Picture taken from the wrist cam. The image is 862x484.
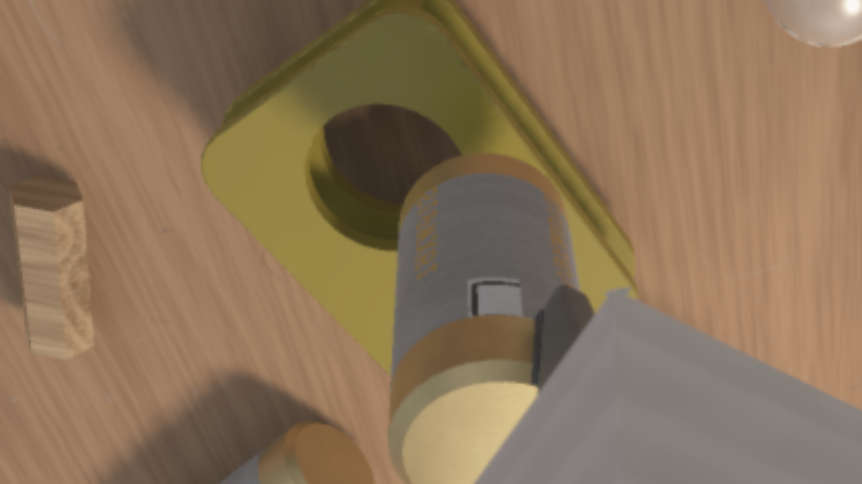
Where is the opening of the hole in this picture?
(387,181)
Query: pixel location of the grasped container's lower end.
(483,222)
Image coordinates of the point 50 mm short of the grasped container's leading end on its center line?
(494,409)
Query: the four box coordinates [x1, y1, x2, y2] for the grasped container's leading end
[411, 158, 555, 281]
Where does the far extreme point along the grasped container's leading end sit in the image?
(469,280)
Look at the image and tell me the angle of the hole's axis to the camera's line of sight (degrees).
29.4°
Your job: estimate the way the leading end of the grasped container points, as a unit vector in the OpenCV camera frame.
[-0.08, -0.64, 0.76]
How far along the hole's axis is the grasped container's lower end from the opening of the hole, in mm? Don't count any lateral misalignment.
18.2 mm
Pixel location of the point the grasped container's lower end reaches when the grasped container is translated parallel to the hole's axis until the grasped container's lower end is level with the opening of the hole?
(490,174)
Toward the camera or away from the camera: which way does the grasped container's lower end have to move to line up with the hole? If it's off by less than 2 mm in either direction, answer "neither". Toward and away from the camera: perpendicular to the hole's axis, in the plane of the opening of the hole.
away
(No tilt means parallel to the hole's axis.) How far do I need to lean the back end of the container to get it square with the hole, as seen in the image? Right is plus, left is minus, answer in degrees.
-5.9°
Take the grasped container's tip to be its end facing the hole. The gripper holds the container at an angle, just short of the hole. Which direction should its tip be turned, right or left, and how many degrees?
Right, 5.9 degrees
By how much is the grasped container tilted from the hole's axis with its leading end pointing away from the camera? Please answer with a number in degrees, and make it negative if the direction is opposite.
-0.2
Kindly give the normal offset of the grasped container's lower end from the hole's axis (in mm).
19.9 mm
